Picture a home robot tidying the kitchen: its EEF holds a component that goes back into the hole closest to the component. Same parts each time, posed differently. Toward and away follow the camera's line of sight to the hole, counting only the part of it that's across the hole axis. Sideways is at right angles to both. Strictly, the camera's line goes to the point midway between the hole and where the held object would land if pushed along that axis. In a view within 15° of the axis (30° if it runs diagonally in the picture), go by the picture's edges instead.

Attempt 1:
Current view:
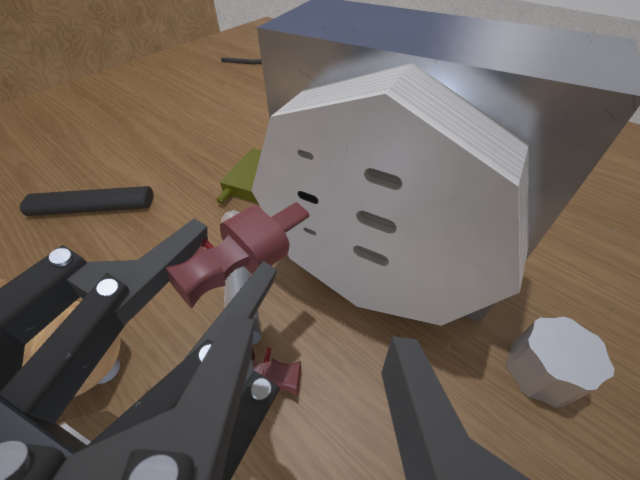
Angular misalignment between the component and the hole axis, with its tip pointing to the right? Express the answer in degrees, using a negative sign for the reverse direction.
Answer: 15
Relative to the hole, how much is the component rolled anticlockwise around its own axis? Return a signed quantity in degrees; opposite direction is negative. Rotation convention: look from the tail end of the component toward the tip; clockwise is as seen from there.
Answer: -12

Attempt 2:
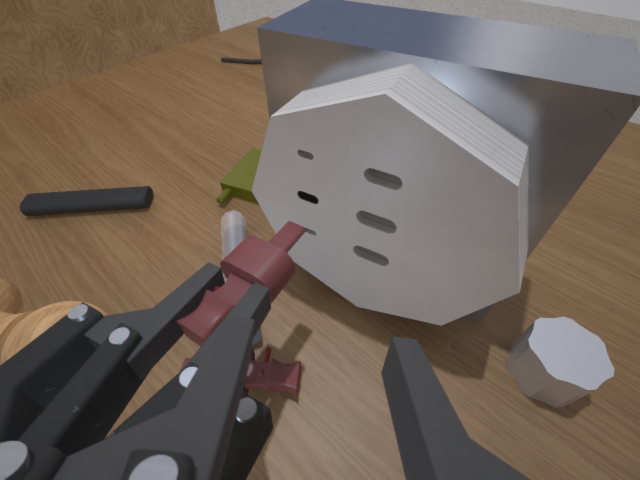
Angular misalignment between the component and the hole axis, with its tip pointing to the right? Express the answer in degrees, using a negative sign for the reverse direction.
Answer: 2
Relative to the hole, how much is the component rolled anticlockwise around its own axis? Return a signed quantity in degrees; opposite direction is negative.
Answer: 1

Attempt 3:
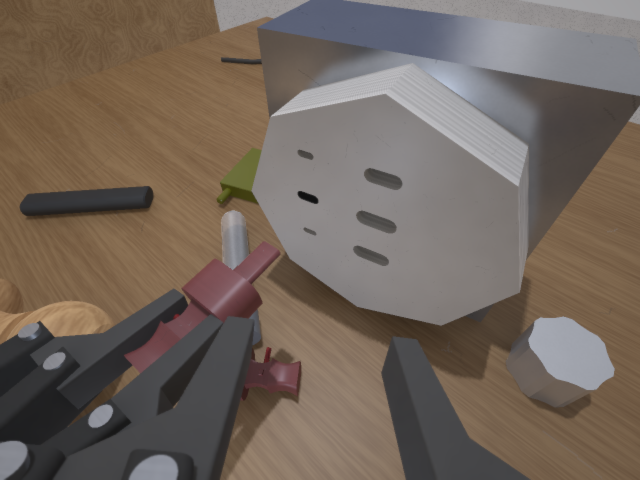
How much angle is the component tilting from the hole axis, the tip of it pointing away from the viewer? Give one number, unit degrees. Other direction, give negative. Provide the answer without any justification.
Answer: -8
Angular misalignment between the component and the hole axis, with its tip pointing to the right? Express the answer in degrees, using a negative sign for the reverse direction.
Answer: 5
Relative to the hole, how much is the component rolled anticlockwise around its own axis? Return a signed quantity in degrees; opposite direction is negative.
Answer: 0

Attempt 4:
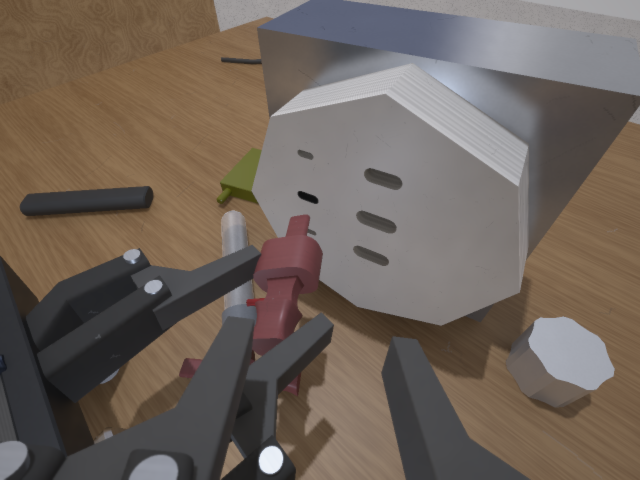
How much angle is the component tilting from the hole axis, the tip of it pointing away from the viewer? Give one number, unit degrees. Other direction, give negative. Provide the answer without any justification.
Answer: 12
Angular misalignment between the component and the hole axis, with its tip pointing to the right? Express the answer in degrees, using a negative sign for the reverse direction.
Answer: -19
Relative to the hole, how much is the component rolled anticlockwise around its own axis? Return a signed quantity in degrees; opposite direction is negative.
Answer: 18

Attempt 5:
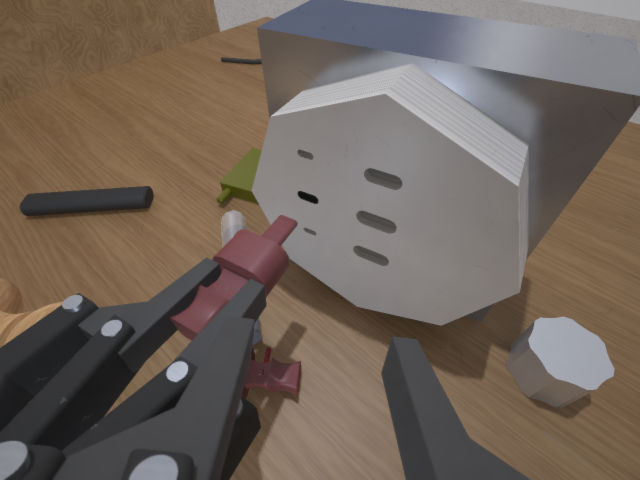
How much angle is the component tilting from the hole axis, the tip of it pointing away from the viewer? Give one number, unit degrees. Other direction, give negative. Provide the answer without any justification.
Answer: 0
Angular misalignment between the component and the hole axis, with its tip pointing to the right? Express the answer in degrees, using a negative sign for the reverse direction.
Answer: 0
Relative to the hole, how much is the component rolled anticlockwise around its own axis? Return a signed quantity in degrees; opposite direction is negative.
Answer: 0

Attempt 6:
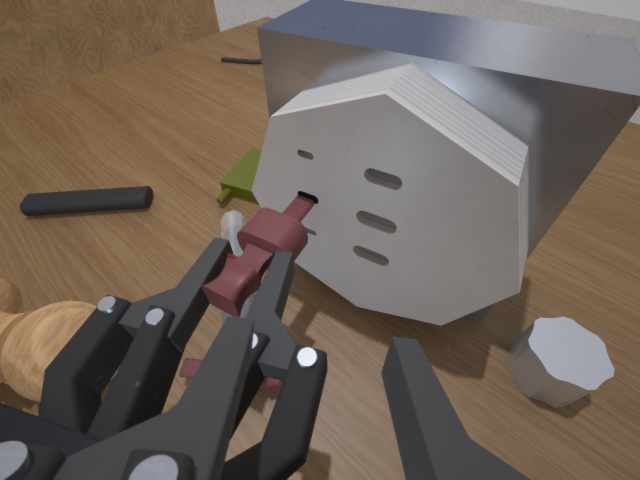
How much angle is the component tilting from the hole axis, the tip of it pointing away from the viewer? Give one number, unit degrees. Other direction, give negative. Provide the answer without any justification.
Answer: 0
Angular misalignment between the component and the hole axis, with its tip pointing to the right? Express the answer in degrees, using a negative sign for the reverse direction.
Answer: -1
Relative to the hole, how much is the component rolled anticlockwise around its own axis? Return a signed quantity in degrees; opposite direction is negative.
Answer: 0

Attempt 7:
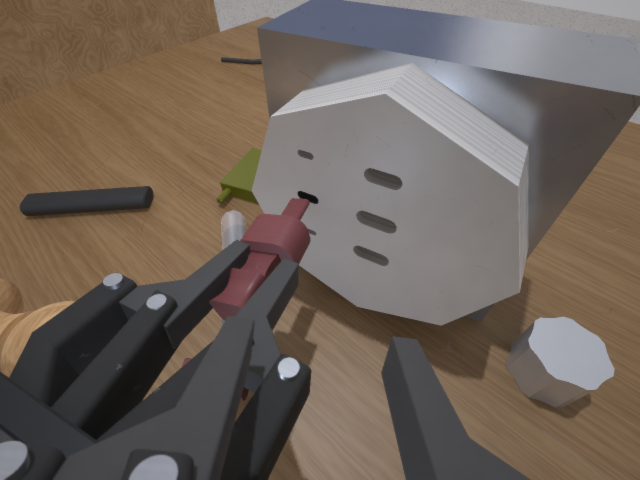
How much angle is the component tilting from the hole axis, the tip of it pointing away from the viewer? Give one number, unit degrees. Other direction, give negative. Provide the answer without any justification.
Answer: 5
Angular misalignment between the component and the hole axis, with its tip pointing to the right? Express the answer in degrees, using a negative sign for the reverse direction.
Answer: -7
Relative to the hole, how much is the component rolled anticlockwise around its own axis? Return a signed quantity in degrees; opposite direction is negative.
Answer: 12

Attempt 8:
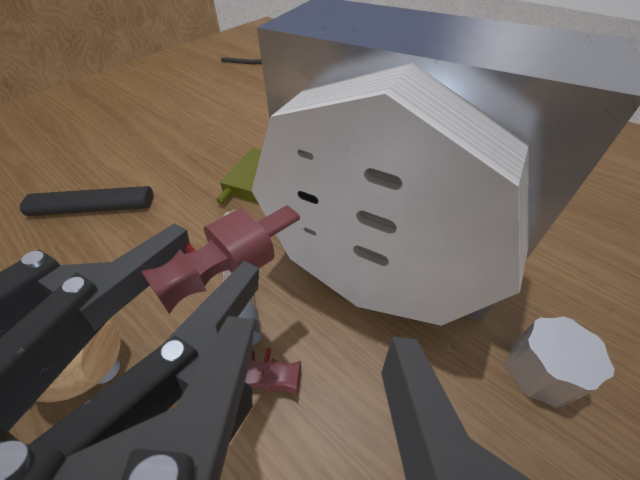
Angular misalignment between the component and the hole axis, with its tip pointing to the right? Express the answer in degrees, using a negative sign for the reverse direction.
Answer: 17
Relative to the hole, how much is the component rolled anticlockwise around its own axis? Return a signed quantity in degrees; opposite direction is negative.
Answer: 0
